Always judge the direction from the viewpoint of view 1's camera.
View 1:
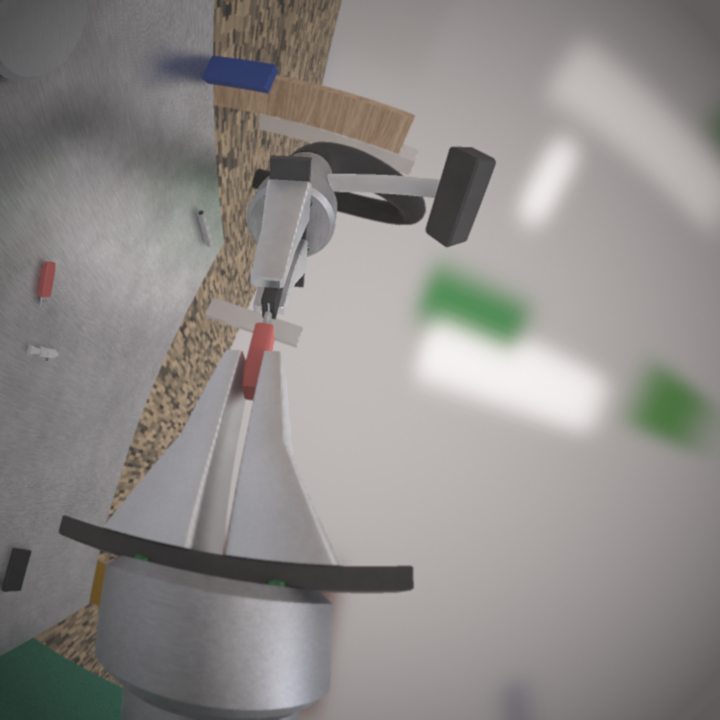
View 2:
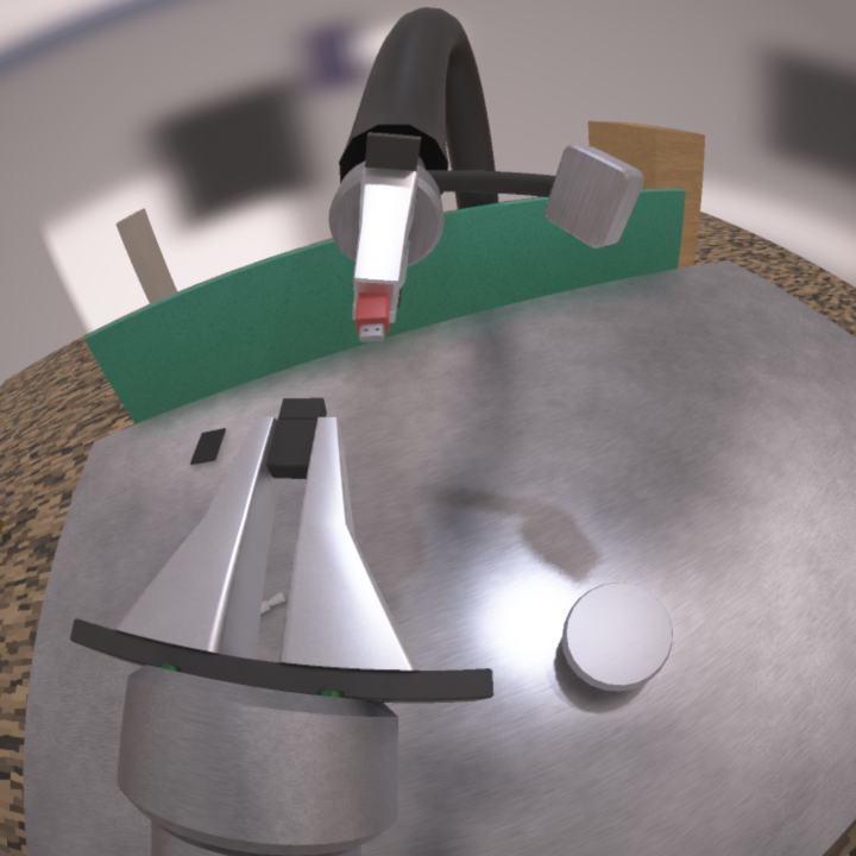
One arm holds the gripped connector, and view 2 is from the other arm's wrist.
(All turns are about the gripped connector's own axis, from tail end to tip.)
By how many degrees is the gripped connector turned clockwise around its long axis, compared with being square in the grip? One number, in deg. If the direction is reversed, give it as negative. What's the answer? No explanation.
8
